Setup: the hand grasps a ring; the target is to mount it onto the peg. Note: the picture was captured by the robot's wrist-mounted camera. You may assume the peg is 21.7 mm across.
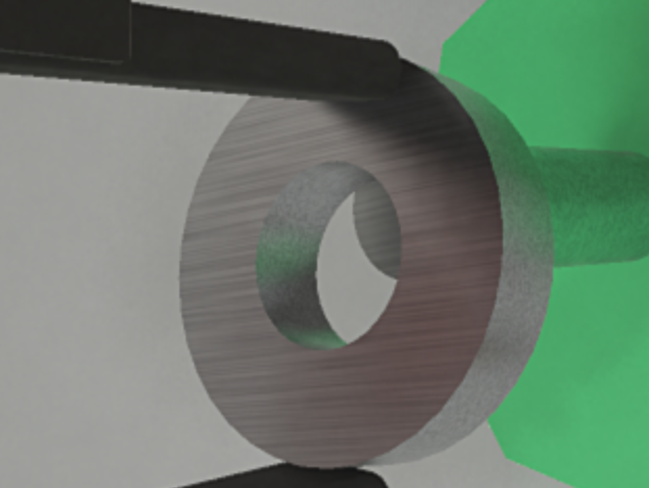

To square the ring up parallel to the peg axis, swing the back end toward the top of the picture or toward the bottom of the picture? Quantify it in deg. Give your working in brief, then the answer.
Leading end at (384, 265)
10 mm back along its center line: (338, 257)
If it were straight, that would be at (333, 269)
The difference has a component of 11.6 px toward the top of the picture
At about 7.41 px/mm, that's 11.6 / 7.41 = 1.6 mm
Its back end leans asin(1.6 / 10) = 9° that way, so its leading end points toward the bottom of the picture
Answer: 9° down
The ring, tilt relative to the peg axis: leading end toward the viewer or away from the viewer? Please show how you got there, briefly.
If it were straight, the ring would be seen about 43° from end-on
It's seen about 39° from end-on
Its back end leans 43 - 39 = 4° toward the viewer, so its leading end points away from the viewer
Answer: Away
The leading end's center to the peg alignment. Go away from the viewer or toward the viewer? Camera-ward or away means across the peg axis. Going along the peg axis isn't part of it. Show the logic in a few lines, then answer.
Leading end at (384, 265), peg at (403, 210)
Gap along the axis ≈ 11.4 mm
Pushed straight on, it lands at (436, 261)
Its miss has a component of 30.4 px toward the viewer
Scale that way ≈ 4.97 px/mm
Offset = 30.4 / 4.97 = 6.1 mm
Answer: Away
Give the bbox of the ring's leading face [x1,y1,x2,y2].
[242, 73, 554, 463]
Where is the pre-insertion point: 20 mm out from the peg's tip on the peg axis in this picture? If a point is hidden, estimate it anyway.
(306, 211)
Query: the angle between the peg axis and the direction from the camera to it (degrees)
42
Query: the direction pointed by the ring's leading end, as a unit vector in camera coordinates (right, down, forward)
[0.54, 0.11, 0.84]
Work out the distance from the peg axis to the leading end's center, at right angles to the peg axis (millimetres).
10.1
